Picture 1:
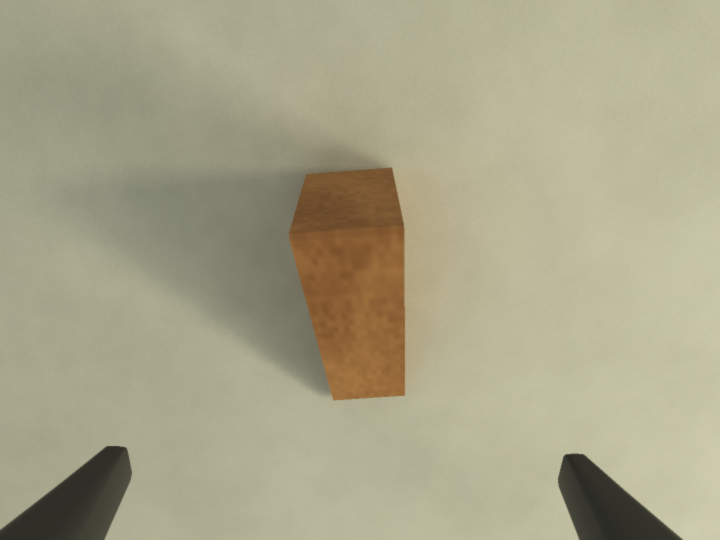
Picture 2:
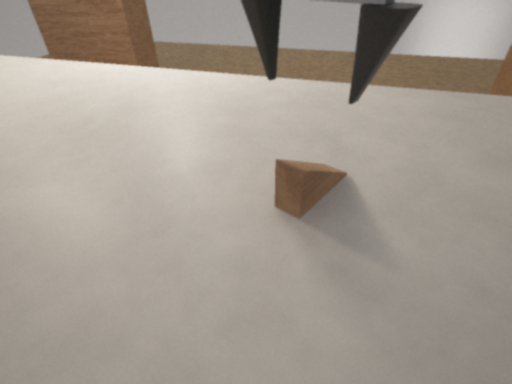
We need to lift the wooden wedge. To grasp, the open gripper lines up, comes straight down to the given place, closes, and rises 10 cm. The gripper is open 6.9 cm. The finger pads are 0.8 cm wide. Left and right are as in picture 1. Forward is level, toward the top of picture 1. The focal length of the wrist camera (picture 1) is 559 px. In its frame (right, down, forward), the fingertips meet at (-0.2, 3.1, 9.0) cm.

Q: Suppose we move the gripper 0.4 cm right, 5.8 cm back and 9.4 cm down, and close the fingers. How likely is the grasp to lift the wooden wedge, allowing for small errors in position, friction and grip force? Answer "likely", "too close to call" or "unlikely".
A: unlikely

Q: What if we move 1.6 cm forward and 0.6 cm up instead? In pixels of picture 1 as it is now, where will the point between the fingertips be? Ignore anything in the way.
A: (344, 409)

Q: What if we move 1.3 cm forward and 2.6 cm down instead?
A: (348, 313)

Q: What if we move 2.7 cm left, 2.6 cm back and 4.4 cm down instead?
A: (244, 413)

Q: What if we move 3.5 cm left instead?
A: (129, 465)

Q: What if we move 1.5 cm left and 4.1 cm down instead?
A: (283, 328)
